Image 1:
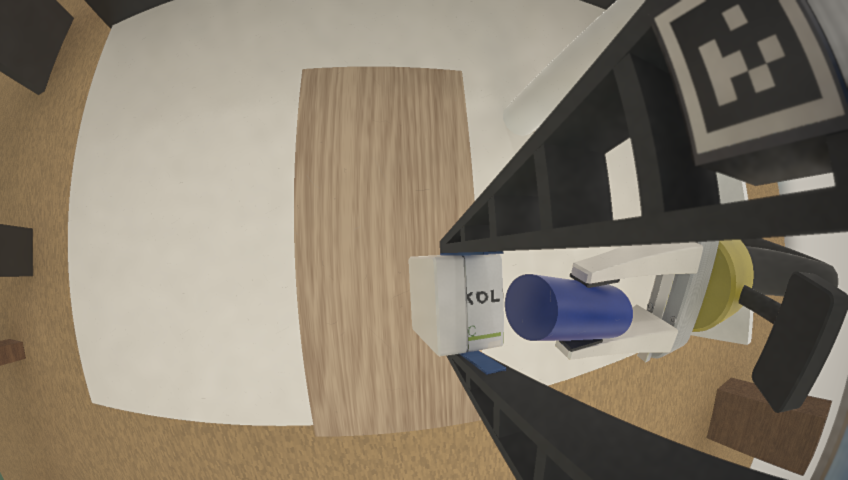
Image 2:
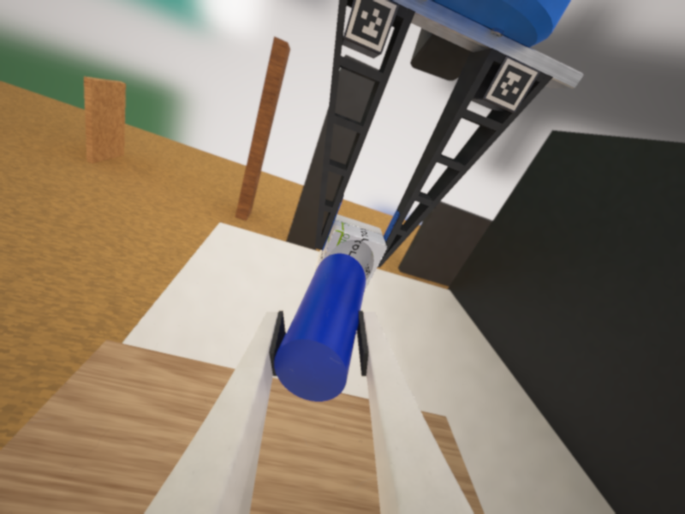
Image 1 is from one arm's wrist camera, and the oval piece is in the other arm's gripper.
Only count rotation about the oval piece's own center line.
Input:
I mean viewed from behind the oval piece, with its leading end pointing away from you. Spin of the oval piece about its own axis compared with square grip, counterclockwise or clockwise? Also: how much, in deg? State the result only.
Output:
clockwise, 8.6 degrees
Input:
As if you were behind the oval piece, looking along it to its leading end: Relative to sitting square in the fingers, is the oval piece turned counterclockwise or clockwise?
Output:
clockwise
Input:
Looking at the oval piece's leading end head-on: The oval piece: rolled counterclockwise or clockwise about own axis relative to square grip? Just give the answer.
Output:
counterclockwise
